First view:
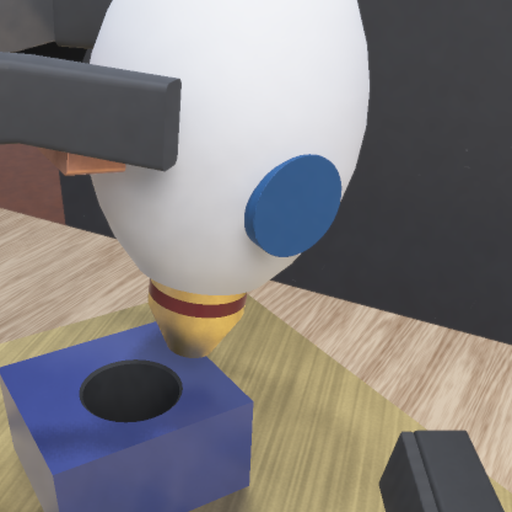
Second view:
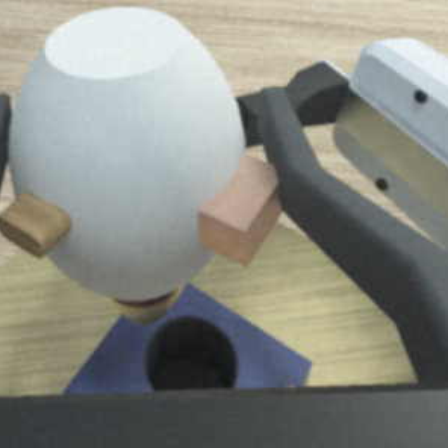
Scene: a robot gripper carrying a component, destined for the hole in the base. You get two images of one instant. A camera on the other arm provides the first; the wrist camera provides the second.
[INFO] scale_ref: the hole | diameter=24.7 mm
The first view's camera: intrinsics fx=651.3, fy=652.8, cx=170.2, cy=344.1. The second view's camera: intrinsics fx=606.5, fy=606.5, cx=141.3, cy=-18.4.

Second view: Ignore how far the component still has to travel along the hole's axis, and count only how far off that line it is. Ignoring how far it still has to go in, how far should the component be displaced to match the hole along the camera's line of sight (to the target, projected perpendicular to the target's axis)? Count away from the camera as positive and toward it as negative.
-10.1 mm
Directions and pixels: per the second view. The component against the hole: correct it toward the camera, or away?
toward the camera
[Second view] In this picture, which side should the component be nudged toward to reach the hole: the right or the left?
It should be nudged toward the right.
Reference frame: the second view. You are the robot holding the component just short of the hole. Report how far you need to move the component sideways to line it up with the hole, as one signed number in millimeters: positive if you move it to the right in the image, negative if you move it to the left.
+12.9 mm
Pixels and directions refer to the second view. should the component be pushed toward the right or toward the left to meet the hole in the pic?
toward the right
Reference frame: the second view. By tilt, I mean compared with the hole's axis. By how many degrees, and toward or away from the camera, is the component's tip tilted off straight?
7 degrees, toward the camera.
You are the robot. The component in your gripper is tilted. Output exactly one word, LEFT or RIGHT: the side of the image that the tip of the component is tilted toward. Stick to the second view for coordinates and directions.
RIGHT
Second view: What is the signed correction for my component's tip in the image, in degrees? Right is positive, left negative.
-4°
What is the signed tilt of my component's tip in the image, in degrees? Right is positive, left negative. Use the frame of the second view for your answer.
4°
